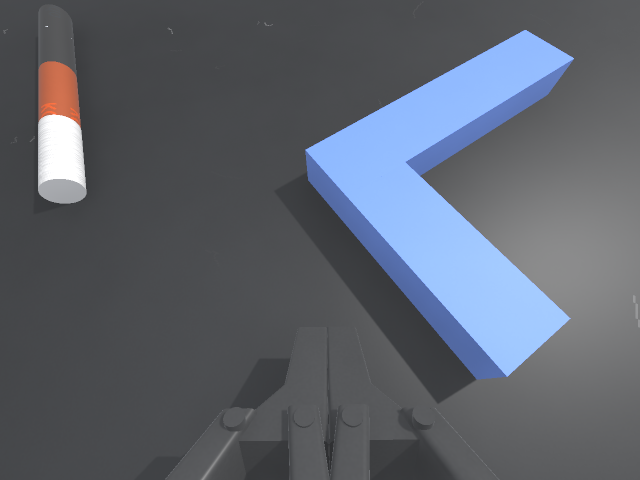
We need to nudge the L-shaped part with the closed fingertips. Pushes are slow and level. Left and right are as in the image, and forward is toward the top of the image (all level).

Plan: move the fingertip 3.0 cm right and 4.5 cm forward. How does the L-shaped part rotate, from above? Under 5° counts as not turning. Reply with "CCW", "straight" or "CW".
straight
